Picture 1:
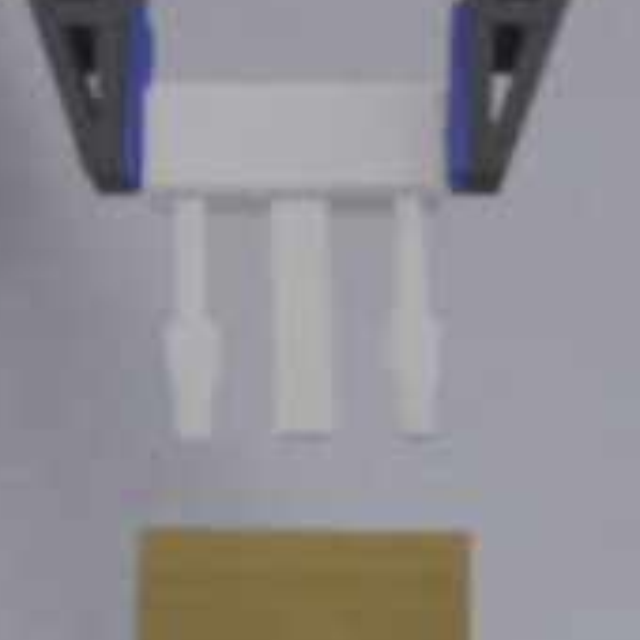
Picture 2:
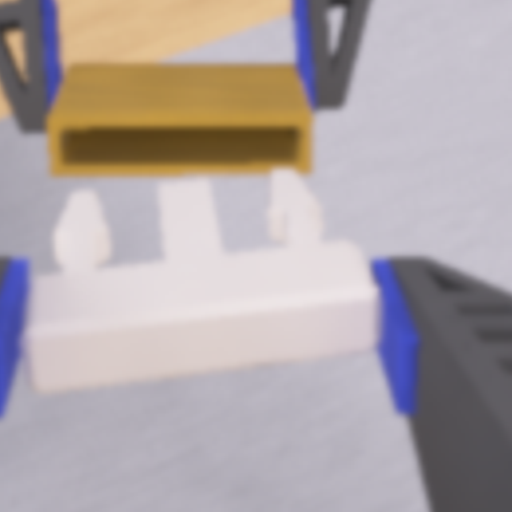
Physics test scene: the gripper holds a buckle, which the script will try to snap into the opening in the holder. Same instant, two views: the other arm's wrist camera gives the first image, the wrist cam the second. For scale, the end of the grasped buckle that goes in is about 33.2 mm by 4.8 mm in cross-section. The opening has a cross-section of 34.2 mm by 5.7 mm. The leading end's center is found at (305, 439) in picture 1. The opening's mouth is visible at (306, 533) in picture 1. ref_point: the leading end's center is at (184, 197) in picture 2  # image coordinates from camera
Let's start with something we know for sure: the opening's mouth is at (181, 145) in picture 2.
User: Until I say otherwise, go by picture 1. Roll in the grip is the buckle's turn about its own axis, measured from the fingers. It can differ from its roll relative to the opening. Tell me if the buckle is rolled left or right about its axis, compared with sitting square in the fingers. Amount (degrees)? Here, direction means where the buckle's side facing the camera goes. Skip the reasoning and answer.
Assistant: 6° right
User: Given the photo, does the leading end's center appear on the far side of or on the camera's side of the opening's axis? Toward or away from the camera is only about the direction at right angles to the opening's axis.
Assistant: Far side
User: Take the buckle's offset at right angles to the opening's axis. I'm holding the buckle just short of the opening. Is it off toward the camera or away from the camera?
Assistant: It's off away from the camera.
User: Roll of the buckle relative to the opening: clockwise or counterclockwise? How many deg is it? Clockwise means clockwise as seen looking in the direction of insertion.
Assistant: 5° counterclockwise
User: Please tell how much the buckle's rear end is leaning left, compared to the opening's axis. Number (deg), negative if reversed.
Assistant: 3
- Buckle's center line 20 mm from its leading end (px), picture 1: (300, 278)
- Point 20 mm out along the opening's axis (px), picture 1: (309, 363)
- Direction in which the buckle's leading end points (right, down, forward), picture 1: [0.04, 0.99, -0.14]
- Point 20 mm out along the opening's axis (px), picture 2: (180, 190)
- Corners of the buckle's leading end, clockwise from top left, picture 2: (70, 192), (294, 168), (296, 201), (74, 226)
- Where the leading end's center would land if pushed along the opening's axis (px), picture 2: (185, 170)
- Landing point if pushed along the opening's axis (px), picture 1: (303, 536)
